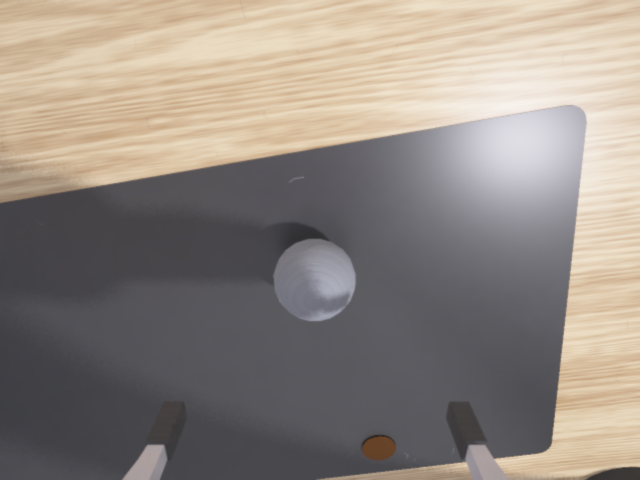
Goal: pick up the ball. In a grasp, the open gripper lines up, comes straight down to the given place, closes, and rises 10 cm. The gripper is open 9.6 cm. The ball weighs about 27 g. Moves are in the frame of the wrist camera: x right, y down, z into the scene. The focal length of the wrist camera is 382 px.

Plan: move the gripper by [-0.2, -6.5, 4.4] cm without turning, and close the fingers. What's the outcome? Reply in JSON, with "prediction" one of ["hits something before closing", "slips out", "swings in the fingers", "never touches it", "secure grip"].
{"prediction": "never touches it"}

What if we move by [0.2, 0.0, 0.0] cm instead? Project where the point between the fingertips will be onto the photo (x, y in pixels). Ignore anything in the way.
[322, 409]

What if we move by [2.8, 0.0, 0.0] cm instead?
[392, 409]
